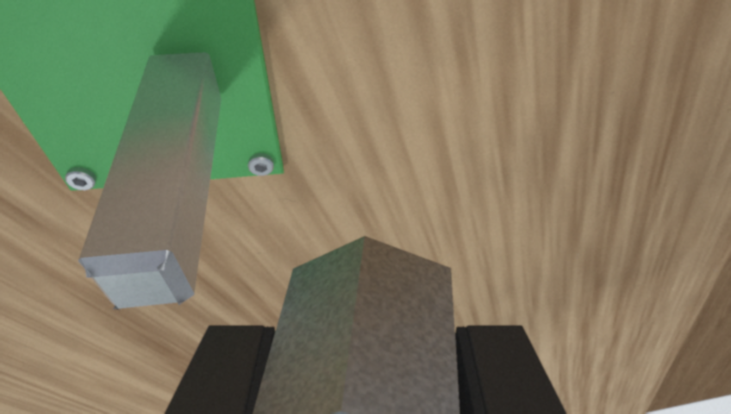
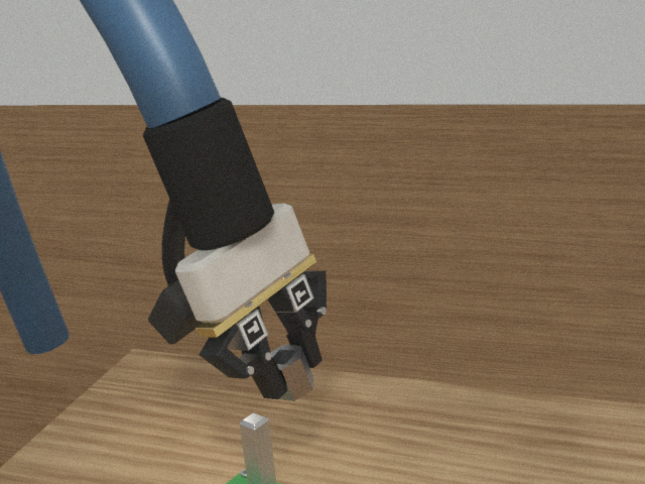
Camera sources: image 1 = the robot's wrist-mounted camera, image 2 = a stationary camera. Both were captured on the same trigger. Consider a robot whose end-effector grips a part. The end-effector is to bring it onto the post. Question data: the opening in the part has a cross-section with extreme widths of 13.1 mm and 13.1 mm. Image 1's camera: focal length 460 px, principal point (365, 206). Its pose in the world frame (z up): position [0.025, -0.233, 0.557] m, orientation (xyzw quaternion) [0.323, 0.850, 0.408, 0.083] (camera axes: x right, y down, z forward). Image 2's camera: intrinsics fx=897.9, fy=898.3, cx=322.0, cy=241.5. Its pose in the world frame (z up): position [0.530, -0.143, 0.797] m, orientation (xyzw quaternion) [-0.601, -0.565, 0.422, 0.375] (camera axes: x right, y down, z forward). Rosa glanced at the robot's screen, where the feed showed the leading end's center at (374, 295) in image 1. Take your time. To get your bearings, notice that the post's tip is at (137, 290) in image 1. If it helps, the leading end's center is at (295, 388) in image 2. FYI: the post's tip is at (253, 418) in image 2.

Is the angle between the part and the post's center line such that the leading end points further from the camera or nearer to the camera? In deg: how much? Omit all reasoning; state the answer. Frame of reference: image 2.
Further, 4°
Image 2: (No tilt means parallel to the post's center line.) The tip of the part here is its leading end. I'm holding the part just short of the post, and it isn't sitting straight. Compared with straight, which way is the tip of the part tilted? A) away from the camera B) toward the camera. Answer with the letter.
A
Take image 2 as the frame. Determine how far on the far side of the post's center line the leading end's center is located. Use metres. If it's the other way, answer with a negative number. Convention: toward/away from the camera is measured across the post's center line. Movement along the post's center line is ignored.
+0.0224
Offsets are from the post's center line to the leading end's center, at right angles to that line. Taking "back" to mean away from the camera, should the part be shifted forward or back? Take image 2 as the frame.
forward
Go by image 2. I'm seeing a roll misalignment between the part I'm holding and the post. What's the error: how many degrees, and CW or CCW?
7° CCW
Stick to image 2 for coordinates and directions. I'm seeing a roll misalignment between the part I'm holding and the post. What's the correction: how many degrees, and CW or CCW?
7° CW
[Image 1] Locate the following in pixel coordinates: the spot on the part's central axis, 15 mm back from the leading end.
(365, 389)
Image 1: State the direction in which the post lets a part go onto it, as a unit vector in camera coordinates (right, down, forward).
[-0.12, -0.75, 0.65]
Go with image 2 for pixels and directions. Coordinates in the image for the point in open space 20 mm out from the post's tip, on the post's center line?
(249, 388)
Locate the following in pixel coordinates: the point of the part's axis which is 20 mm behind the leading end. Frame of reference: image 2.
(284, 362)
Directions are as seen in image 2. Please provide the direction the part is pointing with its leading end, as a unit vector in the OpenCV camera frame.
[0.31, 0.85, 0.43]
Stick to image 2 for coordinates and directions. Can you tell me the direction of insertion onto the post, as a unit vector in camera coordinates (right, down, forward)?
[0.08, 0.93, 0.36]
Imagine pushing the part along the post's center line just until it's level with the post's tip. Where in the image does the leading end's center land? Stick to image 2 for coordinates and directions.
(295, 392)
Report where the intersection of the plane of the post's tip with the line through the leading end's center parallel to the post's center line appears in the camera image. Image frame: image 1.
(372, 277)
